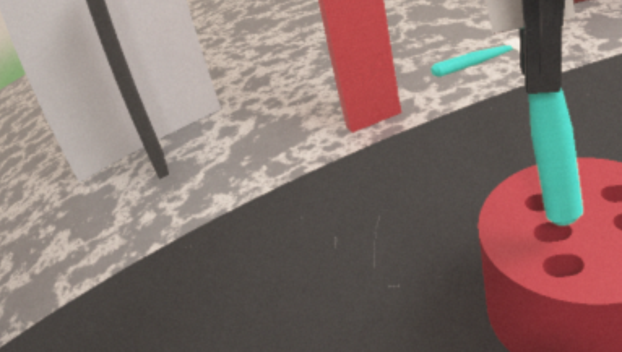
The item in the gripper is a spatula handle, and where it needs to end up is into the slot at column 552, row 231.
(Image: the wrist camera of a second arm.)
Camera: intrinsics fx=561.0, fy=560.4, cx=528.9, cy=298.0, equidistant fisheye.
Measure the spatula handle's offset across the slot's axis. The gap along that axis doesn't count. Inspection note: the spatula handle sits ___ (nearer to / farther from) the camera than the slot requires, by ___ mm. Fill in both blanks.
Nearer to, 6.1 mm

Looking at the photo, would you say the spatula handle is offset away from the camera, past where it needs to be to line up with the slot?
No

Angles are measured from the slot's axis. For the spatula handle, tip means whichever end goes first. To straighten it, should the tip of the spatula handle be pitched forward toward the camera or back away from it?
The tip should be pitched back away from the camera.

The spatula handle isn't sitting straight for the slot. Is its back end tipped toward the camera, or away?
Away

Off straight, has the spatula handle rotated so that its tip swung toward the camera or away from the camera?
Toward the camera

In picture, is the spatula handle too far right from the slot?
Yes

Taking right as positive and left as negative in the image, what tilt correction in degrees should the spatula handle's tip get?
-9°

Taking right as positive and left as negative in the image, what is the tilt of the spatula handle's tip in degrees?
9°
